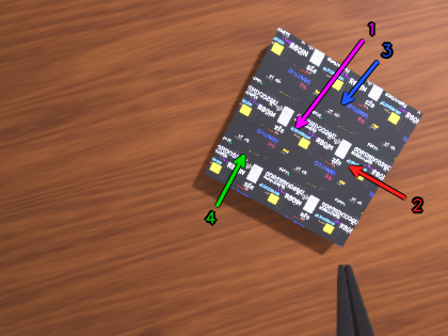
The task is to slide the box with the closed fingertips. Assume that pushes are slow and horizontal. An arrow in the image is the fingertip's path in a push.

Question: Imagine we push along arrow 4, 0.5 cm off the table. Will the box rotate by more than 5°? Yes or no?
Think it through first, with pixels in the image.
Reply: The push goes from (217, 205) to (243, 156).
In the image, it goes mostly up.
The center of mass is at (312, 143).
The push's line passes left of the center of mass.
Pushing up, left of the center of mass, turns it clockwise.
Answer: Yes
